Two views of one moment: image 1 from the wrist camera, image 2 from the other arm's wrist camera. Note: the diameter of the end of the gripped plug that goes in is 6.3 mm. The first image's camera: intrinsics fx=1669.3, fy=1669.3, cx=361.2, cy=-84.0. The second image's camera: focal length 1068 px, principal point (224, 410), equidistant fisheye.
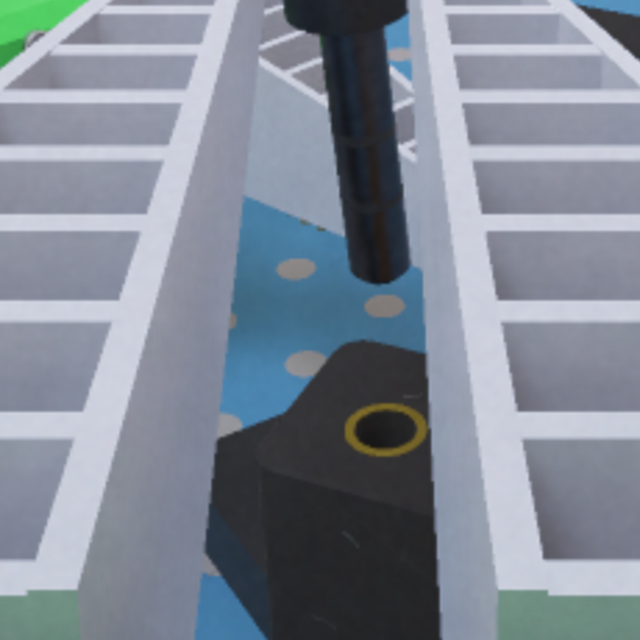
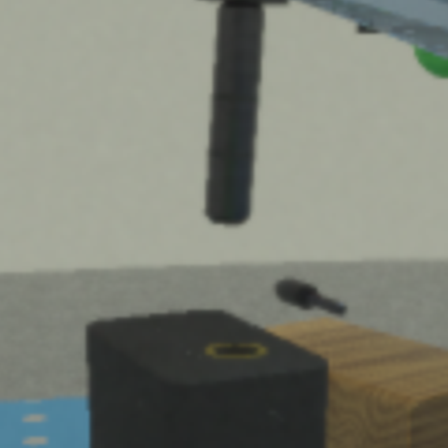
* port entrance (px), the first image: (385, 429)
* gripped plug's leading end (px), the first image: (381, 271)
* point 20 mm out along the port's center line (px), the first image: (377, 264)
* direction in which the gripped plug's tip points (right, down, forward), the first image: [0.11, 0.92, 0.37]
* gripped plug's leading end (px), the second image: (226, 222)
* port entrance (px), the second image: (236, 350)
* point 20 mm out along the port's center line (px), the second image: (236, 208)
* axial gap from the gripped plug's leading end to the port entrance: 18 mm
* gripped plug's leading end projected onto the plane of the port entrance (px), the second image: (226, 352)
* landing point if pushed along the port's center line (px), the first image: (388, 420)
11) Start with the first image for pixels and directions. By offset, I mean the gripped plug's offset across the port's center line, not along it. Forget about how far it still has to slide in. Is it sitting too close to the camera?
No
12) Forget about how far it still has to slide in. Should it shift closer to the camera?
Yes
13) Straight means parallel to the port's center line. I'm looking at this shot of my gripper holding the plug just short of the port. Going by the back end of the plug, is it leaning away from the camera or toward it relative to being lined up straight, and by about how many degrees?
Toward the camera, 2°
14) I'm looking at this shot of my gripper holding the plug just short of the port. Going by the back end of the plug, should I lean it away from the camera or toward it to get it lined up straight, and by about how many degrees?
Away from the camera, 2°
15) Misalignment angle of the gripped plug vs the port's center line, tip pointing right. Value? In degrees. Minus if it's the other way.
4
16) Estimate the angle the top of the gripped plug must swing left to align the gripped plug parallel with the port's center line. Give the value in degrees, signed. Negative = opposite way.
-4
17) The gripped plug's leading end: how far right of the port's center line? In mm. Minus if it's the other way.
0
